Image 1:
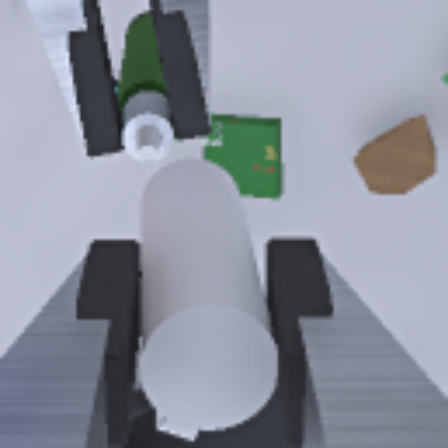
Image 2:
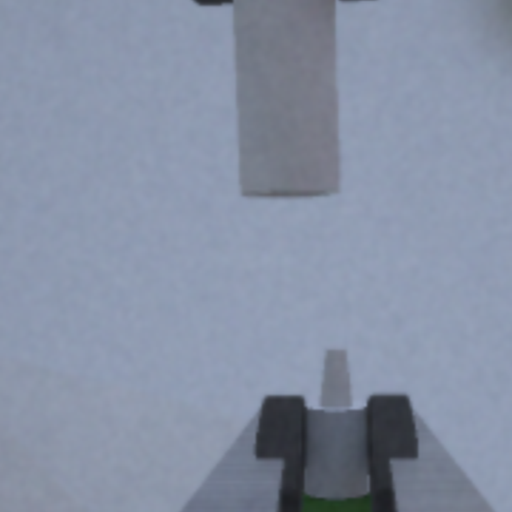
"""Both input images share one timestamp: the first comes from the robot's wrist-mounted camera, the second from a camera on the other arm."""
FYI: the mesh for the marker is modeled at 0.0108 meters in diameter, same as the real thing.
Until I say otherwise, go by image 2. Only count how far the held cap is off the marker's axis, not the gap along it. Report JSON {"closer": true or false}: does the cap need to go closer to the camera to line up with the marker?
{"closer": true}

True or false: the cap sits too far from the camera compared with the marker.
True

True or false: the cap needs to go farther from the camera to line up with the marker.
False

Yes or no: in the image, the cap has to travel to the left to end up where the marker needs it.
No

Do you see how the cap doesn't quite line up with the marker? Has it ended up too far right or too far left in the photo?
It's ended up too far left.

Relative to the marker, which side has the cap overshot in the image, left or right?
Left
